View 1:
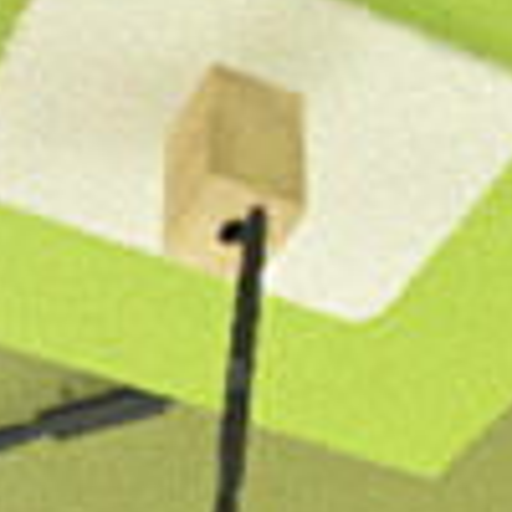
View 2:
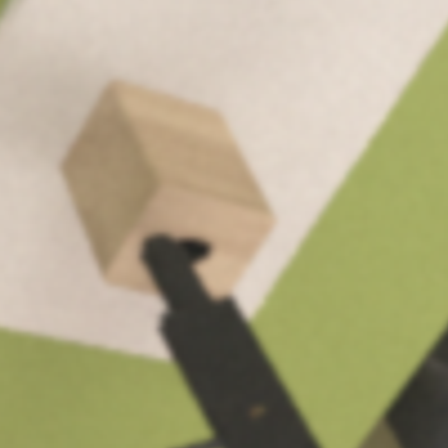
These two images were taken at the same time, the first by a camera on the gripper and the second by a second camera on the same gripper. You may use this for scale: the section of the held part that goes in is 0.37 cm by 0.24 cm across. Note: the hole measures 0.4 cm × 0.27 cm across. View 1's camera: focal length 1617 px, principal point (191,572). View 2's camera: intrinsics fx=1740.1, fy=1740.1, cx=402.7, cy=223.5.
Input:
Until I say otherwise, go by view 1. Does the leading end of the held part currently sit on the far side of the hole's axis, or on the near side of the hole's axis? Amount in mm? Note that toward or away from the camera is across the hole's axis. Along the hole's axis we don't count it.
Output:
near side, 3.6 mm

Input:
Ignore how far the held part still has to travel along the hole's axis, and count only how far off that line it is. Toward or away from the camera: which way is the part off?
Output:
Toward the camera

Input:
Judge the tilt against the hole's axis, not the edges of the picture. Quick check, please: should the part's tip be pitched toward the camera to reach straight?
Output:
No

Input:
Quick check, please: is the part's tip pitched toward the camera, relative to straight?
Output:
Yes

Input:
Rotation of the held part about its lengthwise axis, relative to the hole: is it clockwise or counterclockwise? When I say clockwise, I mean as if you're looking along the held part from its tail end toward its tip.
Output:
counterclockwise

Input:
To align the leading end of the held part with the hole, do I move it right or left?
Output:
left

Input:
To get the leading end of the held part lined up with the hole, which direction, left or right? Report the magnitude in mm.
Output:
left, 2.5 mm

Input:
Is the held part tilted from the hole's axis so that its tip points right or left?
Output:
right

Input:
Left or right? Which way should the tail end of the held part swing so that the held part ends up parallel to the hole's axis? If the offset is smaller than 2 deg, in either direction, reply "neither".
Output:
right

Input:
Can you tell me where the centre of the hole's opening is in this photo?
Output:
(232,232)

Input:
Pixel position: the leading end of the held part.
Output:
(257,213)

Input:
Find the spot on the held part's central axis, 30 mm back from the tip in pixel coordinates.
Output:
(228,483)

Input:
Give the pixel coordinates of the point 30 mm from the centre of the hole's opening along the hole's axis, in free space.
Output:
(227,479)

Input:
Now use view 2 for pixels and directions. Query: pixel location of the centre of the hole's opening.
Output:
(191,250)

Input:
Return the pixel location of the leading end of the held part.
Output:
(154,240)

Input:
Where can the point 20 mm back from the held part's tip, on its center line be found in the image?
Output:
(252,415)

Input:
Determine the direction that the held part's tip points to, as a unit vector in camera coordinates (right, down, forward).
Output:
[-0.46, -0.66, 0.60]

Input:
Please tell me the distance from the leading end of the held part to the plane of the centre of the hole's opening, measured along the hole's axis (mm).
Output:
0.9 mm

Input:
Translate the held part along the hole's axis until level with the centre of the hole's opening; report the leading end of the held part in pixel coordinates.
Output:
(151,233)

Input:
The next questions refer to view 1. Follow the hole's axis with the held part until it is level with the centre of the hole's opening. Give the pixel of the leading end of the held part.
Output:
(257,206)
